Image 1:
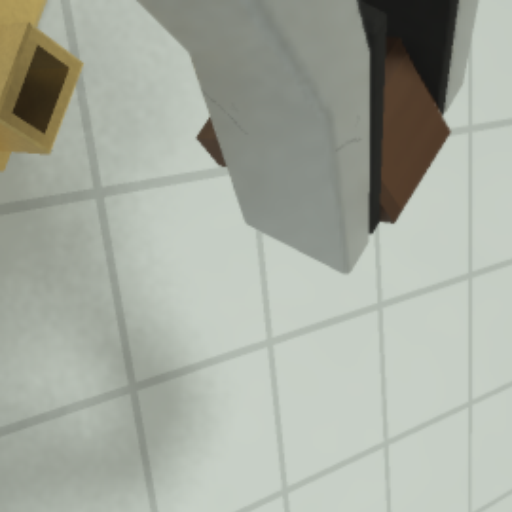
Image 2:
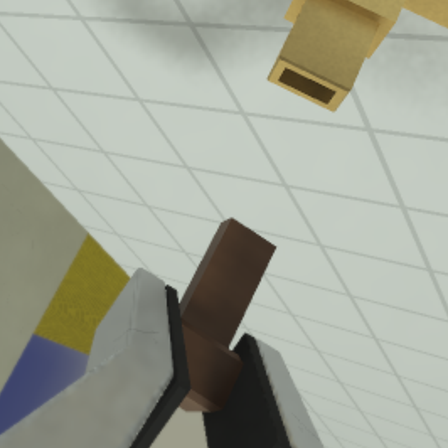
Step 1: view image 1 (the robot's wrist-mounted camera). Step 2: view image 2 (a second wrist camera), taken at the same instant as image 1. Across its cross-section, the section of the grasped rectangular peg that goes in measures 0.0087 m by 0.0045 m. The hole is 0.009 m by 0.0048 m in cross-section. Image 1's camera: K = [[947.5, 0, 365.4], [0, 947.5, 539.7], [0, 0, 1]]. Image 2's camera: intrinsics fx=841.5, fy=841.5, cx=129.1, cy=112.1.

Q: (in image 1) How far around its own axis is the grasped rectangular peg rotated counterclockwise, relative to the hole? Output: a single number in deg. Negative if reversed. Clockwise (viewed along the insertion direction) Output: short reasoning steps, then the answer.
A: Across its tip, its midline runs from (207,152) to (246,94)
Matched to the hole, that would run from (213,157) to (240,88)
So it's rolled about 13° clockwise
So: -13

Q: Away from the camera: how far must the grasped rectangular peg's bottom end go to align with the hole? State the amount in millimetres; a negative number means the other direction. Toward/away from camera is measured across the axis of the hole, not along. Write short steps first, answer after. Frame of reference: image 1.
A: Image 1: tip at (227,122), hole at (41,90)
Image 2: tip at (248,234), hole at (306,86)
Let g be the gap along the axis, d the offset away from image 1's camera, and s the offset downward in image 1
s ≈ 3.4 mm
In image 1 it looks 20.5 mm out along the axis: 0.5 g + 0.86 d - 0.02 s = 20.5
In image 2 it looks 25.7 mm out along the axis: 0.85 g + 0.47 d + 0.24 s = 25.7
Solving: g = 23.7 mm, d = 10.2 mm
So: -10.2

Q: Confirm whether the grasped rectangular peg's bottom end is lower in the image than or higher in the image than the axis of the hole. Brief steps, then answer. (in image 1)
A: Tip at (227,122), hole at (41,90)
Gap along the axis ≈ 23.7 mm
Pushed straight in, it lands at (113,119)
Its miss has a component of 29.2 px down in the image
Scale that way ≈ 8.54 px/mm
Offset = 29.2 / 8.54 = 3.4 mm
So: lower
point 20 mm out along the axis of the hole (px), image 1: (134,89)
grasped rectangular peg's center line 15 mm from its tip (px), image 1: (313,128)
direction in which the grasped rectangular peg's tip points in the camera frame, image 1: [-0.72, -0.31, 0.62]
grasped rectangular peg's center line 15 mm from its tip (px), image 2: (208,315)
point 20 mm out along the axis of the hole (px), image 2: (259,187)
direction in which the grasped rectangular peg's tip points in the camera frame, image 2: [0.47, -0.77, 0.42]
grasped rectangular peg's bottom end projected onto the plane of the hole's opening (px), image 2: (301,118)
